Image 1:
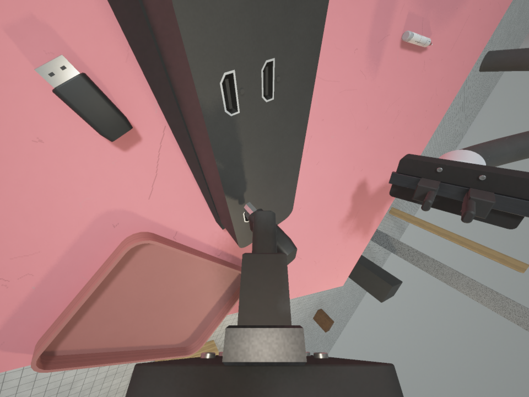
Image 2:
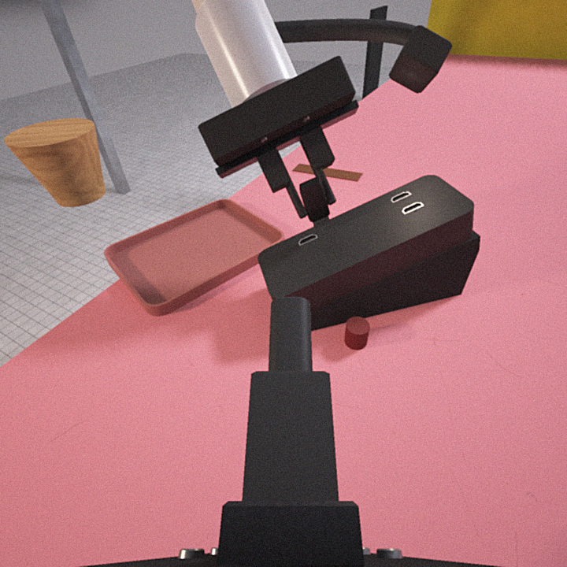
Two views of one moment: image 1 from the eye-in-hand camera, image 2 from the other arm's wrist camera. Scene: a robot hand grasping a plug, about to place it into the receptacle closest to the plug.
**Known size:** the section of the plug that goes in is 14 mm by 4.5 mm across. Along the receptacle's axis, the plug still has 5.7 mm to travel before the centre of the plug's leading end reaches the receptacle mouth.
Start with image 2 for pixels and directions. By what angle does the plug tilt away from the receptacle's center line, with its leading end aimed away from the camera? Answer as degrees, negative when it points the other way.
0
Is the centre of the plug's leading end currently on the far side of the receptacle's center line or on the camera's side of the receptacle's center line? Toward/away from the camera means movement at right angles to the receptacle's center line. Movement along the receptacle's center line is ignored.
far side
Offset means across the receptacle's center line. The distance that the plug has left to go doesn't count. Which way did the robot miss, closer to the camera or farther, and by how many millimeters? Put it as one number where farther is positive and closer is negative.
+4.5 mm
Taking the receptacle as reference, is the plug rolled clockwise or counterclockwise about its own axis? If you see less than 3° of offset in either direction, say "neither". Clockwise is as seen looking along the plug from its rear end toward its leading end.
neither
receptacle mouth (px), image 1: (247, 215)
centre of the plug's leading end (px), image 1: (247, 210)
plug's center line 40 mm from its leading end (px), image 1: (289, 256)
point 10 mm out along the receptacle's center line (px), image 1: (255, 224)
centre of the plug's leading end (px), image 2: (321, 224)
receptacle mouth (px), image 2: (307, 239)
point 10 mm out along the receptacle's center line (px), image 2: (304, 230)
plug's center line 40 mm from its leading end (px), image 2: (309, 183)
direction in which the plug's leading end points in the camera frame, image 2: [0.29, 0.66, 0.69]
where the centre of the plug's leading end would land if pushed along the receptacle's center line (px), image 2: (323, 229)
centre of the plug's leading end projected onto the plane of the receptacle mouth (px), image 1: (242, 204)
